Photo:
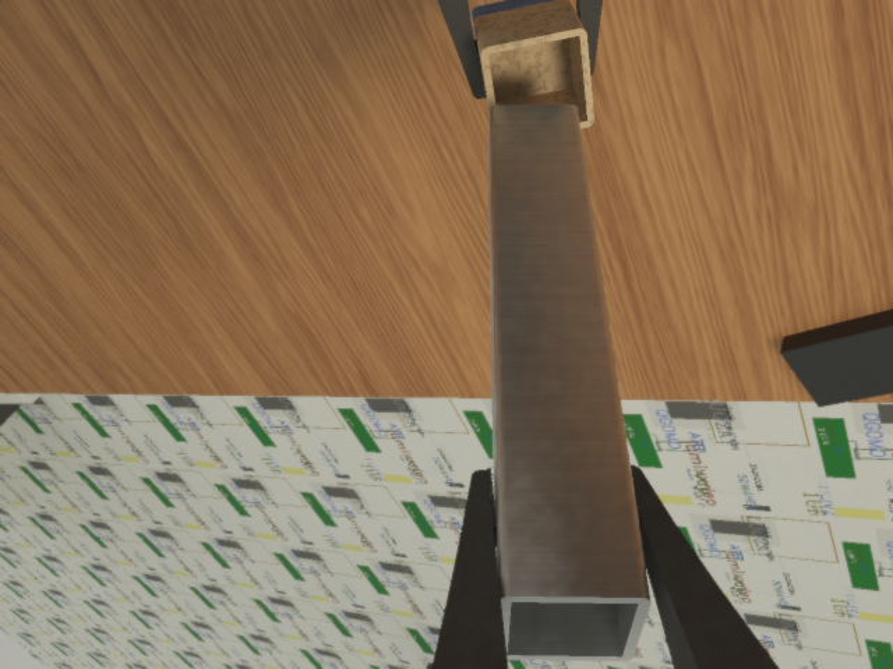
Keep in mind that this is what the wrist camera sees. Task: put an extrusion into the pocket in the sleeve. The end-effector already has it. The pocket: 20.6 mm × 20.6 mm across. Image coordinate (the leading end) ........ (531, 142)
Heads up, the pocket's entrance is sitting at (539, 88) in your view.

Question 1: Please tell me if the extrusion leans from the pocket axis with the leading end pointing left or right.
Right
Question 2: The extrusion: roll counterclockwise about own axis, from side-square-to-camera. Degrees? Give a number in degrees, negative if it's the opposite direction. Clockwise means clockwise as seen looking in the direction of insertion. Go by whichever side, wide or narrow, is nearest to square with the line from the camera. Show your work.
Across its leading end, its midline runs from (488, 142) to (574, 142)
Square to the camera, that would run from (488, 146) to (574, 138)
So it's rolled about 7° clockwise
=> -7
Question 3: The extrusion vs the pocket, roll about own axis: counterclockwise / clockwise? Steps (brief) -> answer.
Across its leading end, its midline runs from (488, 142) to (574, 142)
Matched to the pocket, that would run from (489, 148) to (574, 136)
So it's rolled about 10° clockwise
=> Clockwise
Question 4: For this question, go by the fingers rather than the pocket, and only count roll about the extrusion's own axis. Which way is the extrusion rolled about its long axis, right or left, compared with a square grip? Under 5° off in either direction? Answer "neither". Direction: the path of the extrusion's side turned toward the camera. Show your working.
Across its leading end, its midline runs from (488, 142) to (574, 142)
Square in the fingers, that would run from (488, 142) to (574, 142)
So it's rolled about 0°
=> neither
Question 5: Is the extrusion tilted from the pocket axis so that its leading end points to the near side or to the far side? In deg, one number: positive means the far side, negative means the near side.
-6
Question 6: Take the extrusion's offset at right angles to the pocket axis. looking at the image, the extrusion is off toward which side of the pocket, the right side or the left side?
the left side
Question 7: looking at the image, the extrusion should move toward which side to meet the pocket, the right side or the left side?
the right side
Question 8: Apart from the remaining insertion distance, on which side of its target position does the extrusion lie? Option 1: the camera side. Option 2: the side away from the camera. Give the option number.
2
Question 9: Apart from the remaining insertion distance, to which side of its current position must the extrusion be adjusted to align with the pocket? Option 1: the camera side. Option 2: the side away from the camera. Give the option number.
1
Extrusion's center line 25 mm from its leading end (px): (536, 209)
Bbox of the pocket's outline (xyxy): [487, 35, 587, 137]
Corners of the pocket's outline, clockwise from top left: (487, 54), (579, 35), (587, 121), (501, 137)
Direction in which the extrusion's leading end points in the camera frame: [0.02, -0.73, 0.69]
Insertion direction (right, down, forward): [-0.05, -0.62, 0.78]
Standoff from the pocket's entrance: 3.8 mm
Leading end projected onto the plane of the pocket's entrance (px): (529, 135)
